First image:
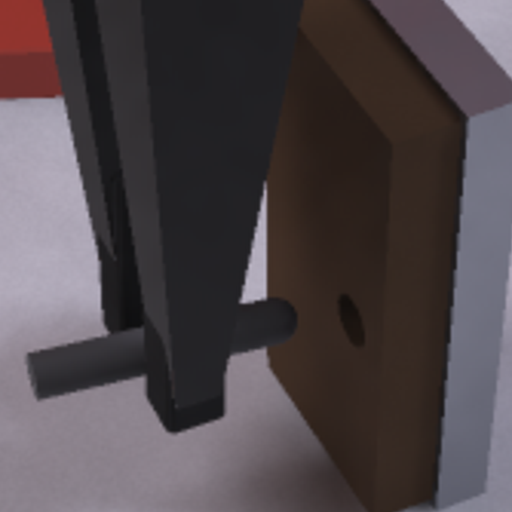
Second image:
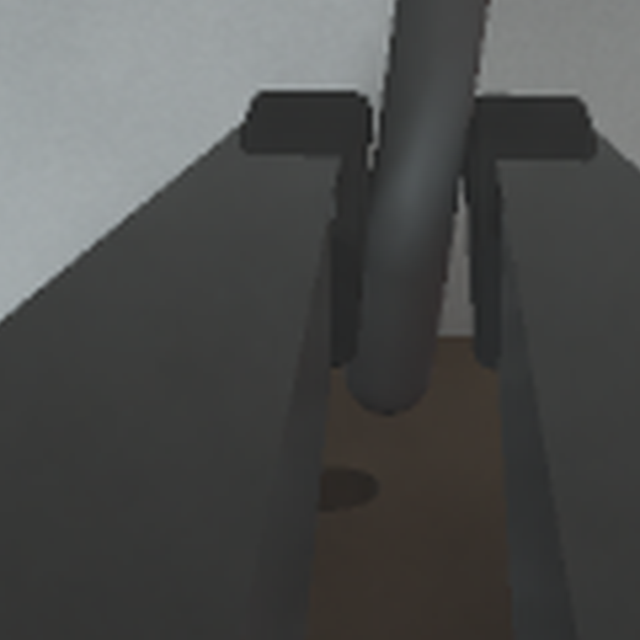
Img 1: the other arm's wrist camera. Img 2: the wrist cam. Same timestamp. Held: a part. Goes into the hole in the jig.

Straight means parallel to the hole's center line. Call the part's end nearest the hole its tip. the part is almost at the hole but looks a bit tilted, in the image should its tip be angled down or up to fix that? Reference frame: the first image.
its tip should be angled up.
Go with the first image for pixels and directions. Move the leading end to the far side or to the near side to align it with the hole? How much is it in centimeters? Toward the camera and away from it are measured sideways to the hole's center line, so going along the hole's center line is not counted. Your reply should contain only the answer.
0.28 cm to the near side
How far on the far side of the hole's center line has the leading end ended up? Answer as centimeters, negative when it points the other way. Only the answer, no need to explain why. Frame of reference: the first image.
0.28
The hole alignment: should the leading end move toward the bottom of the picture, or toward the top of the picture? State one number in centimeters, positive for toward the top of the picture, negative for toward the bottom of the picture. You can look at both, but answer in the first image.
-0.34
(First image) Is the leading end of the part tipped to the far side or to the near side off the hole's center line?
Near side
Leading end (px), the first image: (296, 316)
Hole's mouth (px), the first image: (351, 321)
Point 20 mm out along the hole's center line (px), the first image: (226, 366)
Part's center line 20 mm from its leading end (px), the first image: (163, 346)
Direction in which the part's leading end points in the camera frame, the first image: [0.96, -0.24, 0.13]
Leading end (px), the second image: (382, 410)
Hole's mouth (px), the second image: (327, 488)
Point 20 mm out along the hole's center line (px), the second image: (322, 247)
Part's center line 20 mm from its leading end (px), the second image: (418, 167)
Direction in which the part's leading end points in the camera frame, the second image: [-0.15, 0.95, 0.28]
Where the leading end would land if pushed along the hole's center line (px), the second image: (383, 488)
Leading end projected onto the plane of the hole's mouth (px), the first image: (337, 301)
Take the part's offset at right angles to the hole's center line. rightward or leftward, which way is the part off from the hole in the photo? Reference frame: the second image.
rightward
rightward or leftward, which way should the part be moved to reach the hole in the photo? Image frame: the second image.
leftward
